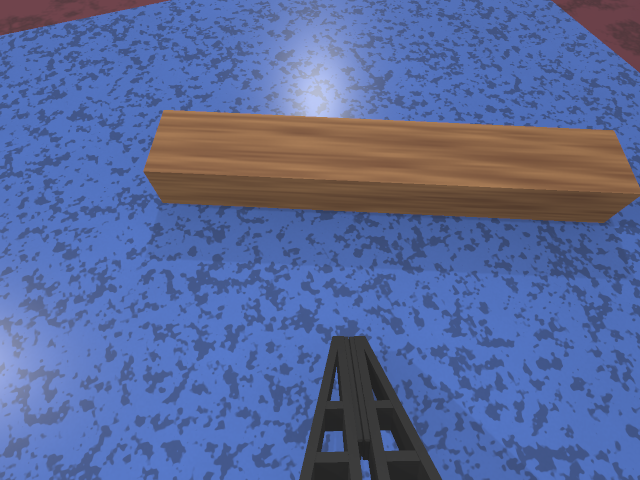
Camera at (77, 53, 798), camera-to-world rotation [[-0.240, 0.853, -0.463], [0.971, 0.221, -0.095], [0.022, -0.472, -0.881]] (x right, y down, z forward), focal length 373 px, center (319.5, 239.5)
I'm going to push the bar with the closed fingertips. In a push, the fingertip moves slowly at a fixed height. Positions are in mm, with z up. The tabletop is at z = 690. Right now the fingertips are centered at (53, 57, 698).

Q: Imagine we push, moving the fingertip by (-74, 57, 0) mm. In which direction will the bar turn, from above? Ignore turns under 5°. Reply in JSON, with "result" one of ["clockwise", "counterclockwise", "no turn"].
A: {"result": "counterclockwise"}
